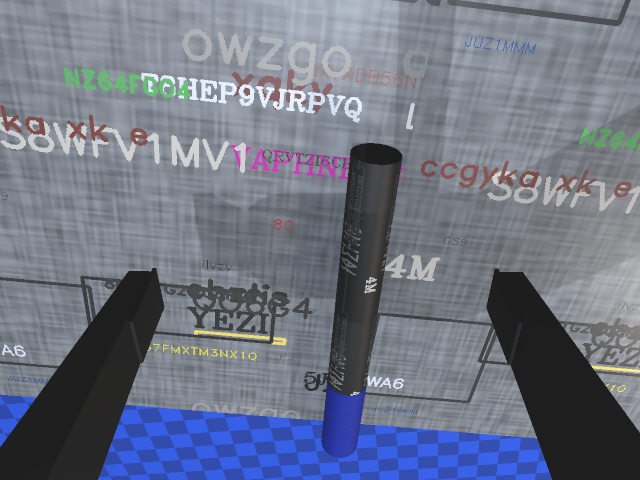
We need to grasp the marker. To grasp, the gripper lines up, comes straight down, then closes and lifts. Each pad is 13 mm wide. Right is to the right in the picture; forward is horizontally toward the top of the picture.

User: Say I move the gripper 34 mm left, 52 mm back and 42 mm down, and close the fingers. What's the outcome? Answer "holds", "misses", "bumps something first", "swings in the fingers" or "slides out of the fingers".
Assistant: bumps something first

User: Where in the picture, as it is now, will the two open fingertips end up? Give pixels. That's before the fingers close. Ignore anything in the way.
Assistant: (122, 325) and (347, 326)

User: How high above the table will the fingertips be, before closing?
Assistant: 7 mm
